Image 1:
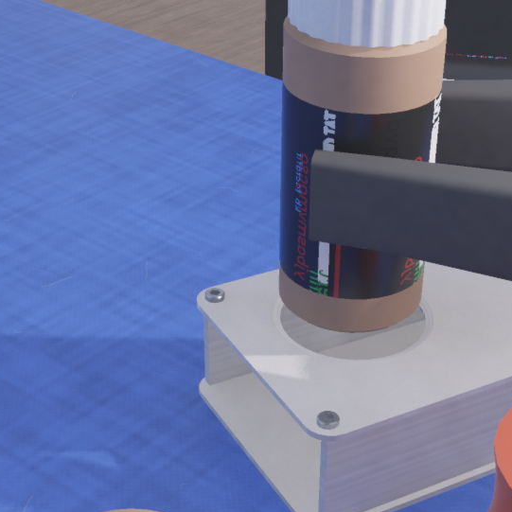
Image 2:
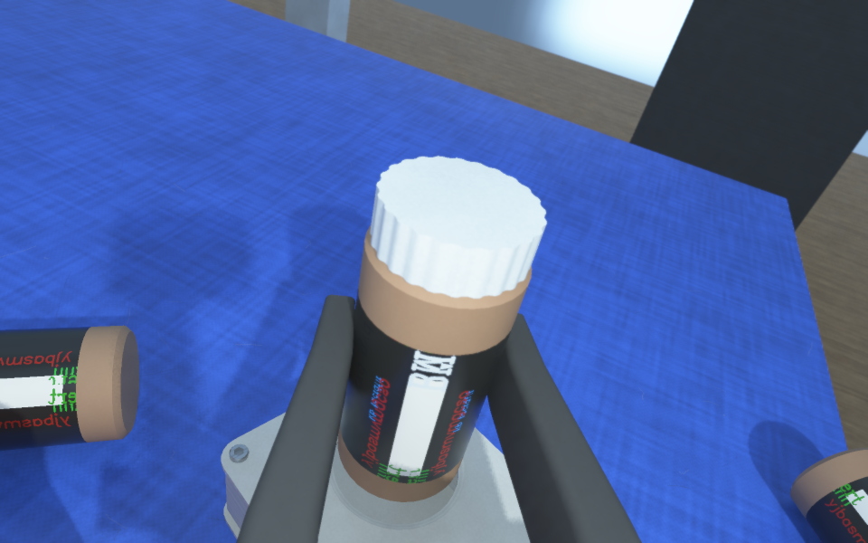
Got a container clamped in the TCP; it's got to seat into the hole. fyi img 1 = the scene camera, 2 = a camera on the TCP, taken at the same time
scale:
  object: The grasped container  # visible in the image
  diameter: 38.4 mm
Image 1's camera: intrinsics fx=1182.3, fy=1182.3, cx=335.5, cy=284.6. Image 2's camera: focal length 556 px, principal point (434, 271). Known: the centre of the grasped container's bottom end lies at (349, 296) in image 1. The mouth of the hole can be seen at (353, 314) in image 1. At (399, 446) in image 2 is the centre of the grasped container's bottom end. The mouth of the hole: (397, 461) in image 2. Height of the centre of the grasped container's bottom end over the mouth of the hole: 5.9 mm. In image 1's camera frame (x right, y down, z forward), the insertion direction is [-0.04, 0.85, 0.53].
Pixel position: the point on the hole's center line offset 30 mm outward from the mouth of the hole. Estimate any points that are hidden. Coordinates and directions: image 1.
(358, 217)

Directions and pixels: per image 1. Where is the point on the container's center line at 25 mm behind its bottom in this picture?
(354, 215)

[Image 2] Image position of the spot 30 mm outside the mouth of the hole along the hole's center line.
(414, 400)

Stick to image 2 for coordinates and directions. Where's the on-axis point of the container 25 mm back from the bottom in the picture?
(413, 394)

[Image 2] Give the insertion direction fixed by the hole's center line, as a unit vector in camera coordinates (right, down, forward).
[-0.20, 0.78, 0.60]

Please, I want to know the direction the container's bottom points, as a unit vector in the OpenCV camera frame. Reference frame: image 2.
[-0.18, 0.77, 0.61]

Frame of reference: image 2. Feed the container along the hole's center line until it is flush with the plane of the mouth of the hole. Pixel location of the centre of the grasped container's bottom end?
(396, 457)

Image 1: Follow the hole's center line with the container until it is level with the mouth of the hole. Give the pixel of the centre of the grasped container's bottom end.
(348, 314)

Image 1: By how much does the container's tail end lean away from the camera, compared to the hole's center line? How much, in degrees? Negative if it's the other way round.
-1.0

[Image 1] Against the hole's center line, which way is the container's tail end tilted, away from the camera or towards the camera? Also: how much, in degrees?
1.0° towards

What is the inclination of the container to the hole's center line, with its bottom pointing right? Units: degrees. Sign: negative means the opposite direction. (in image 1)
-0.2

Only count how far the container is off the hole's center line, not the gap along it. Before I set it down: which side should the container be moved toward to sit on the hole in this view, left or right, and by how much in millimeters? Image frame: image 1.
Right, 1.2 millimeters

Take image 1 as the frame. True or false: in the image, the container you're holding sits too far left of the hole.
True
